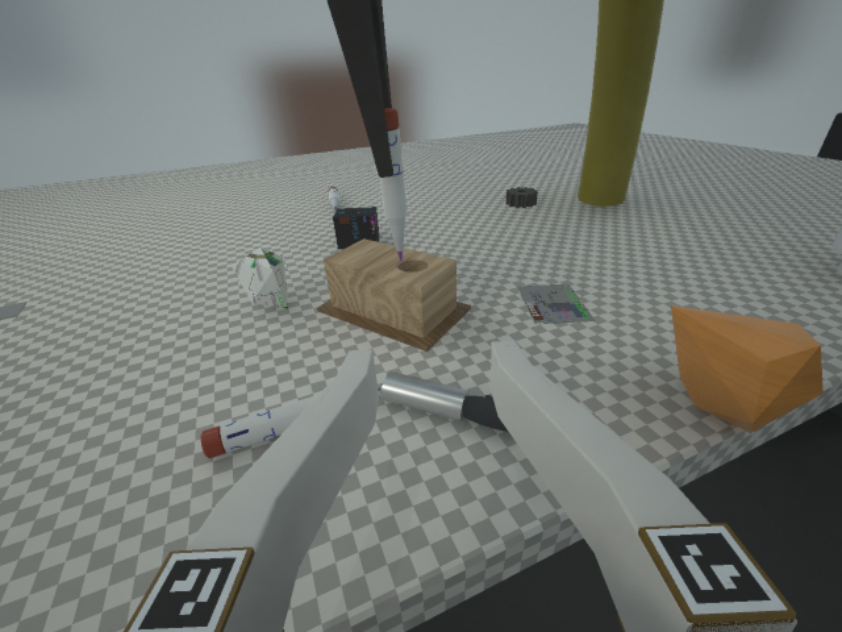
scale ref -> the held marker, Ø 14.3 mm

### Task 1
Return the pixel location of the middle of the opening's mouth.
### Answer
(413, 264)
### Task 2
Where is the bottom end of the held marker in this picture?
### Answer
(401, 260)
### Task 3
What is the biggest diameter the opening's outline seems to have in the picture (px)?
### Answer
30 px
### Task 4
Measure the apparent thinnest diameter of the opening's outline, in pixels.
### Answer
13 px
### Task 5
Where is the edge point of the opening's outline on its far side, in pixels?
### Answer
(412, 258)
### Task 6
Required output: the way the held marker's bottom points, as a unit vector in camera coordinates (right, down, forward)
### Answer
[0.07, 0.80, 0.59]
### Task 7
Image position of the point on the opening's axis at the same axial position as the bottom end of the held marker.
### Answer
(412, 255)
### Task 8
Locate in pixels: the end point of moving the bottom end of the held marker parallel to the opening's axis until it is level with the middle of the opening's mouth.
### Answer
(401, 270)
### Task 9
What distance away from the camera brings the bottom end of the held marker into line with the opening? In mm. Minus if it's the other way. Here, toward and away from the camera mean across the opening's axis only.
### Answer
9
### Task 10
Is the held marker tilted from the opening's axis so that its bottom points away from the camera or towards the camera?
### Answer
away
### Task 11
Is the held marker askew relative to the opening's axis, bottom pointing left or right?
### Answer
right
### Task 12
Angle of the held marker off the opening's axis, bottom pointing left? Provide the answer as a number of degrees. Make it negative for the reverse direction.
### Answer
-2
